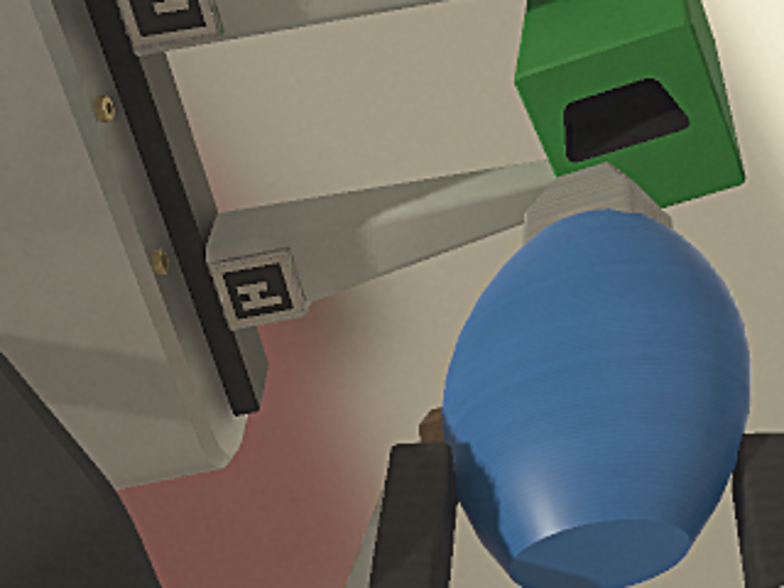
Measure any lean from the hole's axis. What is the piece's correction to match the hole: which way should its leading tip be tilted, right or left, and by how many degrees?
Right, 2 degrees
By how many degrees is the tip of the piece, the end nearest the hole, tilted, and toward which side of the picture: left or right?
2° to the left
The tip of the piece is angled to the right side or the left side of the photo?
It is angled to the left side.
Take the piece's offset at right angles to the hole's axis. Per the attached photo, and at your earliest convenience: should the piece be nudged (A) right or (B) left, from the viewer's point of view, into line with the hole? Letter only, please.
A
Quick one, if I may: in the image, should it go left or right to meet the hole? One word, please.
right
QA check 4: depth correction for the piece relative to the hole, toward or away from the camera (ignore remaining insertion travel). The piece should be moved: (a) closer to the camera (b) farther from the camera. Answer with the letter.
b
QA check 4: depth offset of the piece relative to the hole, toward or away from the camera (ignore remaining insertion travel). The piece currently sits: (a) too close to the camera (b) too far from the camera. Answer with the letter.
a
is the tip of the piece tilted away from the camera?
no
